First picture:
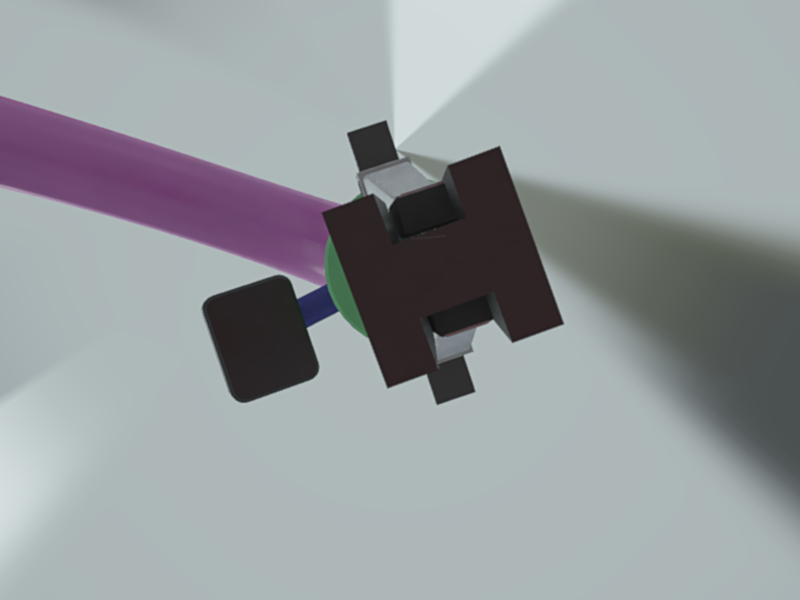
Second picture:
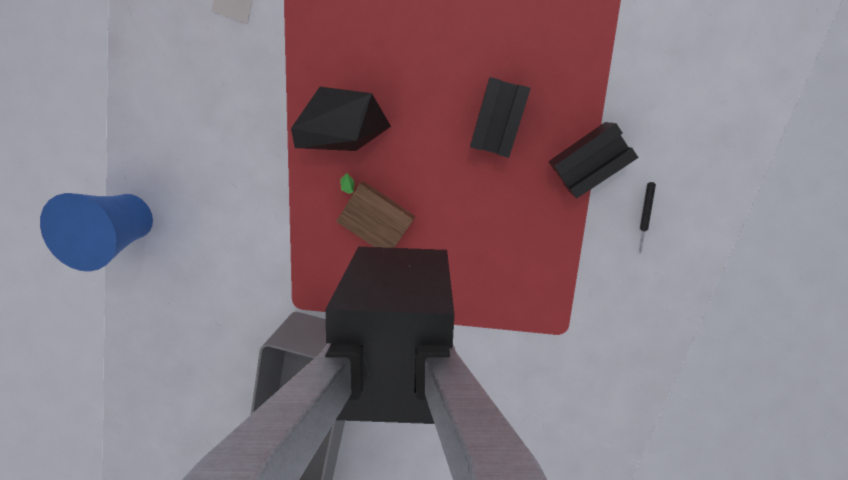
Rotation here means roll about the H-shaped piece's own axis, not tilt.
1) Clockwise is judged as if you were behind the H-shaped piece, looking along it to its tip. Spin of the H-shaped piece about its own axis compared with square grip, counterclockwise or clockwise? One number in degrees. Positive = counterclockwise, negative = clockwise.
-2

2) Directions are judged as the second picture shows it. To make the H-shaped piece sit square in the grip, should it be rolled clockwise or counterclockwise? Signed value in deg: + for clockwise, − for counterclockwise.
-2

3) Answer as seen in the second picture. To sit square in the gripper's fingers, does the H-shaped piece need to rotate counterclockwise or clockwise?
counterclockwise

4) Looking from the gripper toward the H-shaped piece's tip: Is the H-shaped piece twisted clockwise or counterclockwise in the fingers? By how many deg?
2 degrees clockwise

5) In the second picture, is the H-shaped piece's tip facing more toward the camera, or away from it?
away
